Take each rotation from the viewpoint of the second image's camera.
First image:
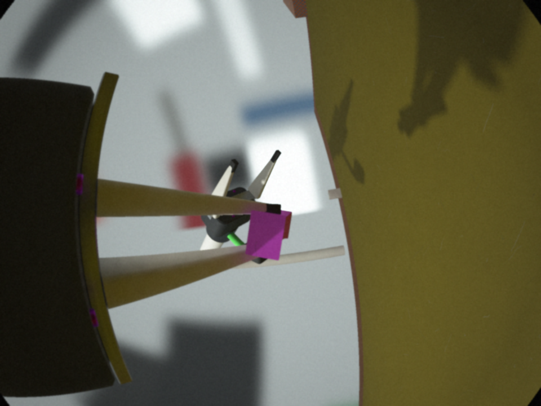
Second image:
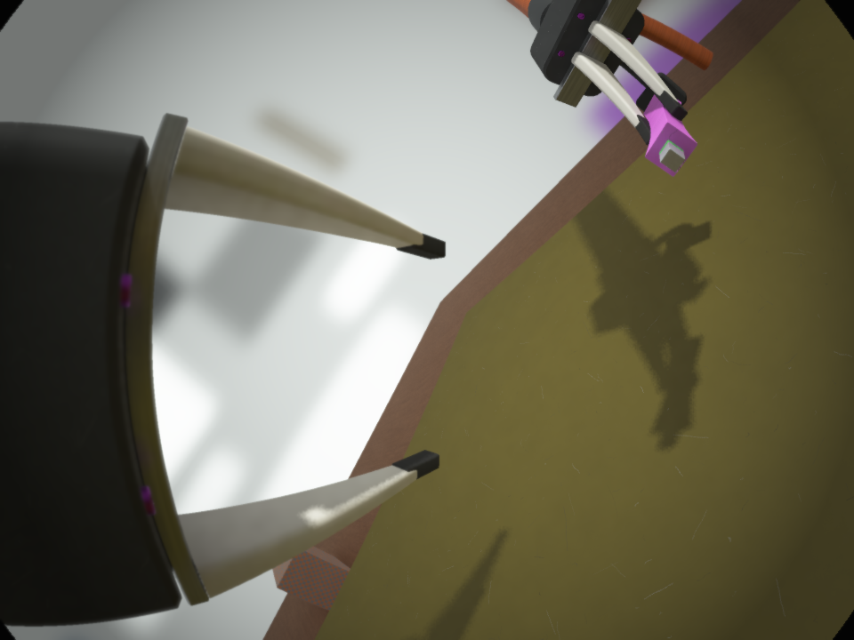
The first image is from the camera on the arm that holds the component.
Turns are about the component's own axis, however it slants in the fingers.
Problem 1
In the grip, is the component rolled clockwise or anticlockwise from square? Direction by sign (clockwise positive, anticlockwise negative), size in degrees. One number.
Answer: -7
